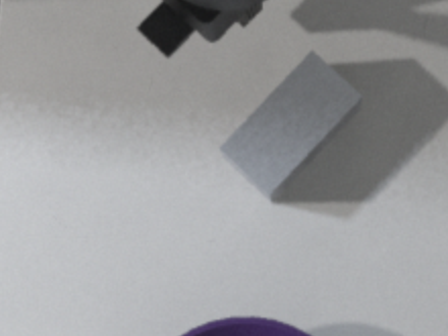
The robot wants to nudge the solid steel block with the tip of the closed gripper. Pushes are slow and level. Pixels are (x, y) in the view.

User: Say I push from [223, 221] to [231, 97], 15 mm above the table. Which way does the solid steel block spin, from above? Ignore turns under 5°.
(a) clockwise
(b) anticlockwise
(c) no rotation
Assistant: a
